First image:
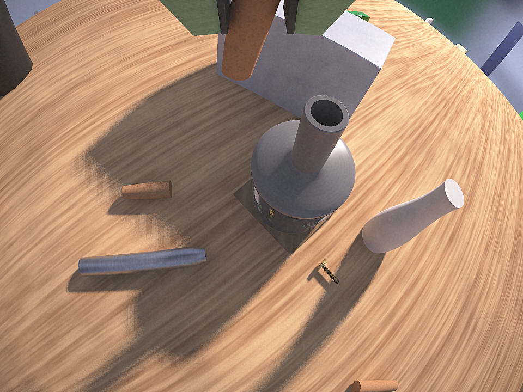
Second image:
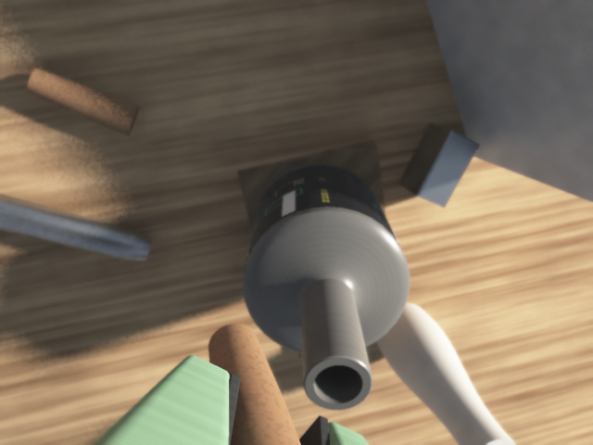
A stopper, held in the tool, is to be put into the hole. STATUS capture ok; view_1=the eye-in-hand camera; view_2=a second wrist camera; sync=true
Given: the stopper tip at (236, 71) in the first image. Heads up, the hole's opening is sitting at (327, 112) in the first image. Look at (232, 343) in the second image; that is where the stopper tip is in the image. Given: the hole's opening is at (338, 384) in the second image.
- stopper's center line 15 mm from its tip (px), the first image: (247, 28)
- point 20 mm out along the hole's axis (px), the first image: (344, 70)
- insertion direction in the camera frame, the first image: [-0.01, 0.29, 0.96]
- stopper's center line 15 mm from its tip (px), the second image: (247, 402)
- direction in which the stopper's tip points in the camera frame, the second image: [-0.28, -0.38, 0.88]
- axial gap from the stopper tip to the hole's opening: 12.1 mm
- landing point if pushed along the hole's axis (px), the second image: (240, 308)
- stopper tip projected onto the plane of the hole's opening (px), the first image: (239, 96)
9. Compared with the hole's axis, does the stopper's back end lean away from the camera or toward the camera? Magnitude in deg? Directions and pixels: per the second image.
1° away
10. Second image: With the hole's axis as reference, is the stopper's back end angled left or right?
right
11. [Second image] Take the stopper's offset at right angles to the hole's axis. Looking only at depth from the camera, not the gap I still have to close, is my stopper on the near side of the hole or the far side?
It's on the near side.
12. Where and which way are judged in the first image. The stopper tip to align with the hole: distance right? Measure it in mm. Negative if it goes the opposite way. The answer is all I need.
+29.7
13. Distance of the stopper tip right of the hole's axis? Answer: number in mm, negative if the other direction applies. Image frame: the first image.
-29.7
